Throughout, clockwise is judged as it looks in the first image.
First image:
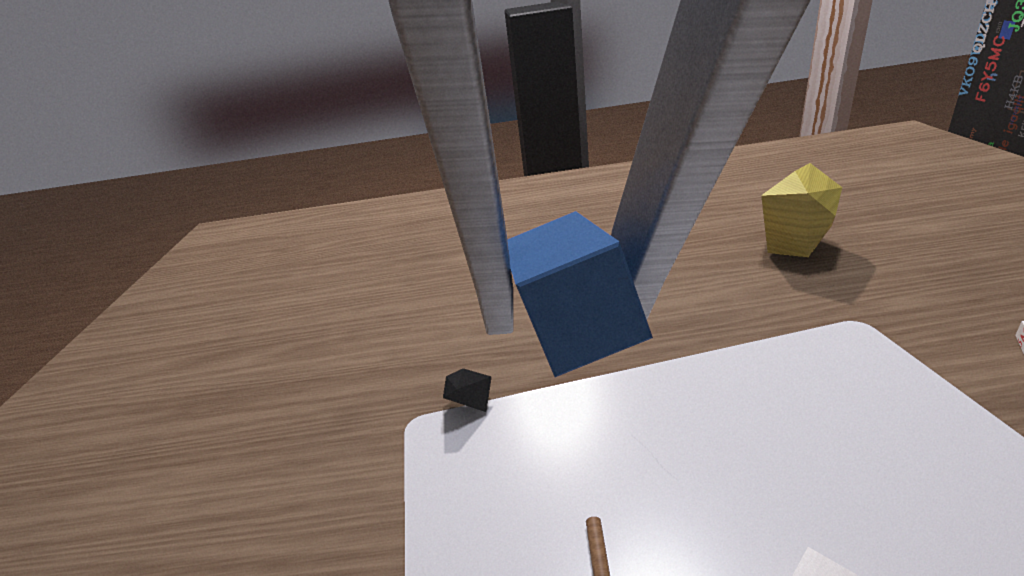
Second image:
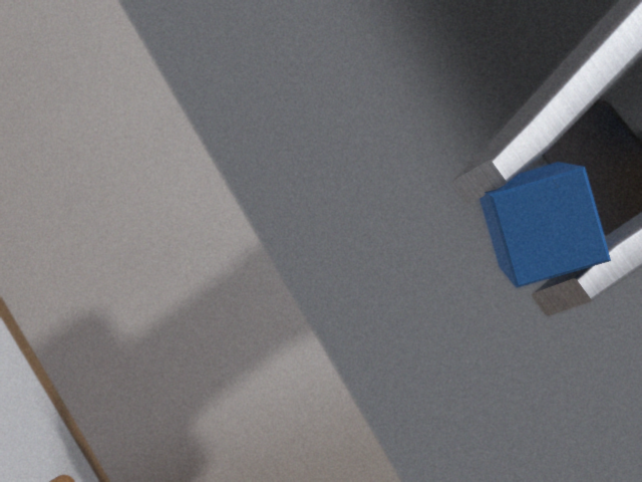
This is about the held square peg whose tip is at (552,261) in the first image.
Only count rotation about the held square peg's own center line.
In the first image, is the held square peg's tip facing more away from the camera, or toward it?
away
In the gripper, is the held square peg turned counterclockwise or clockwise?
counterclockwise
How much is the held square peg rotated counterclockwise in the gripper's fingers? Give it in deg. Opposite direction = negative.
19.4
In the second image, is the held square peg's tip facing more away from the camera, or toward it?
toward
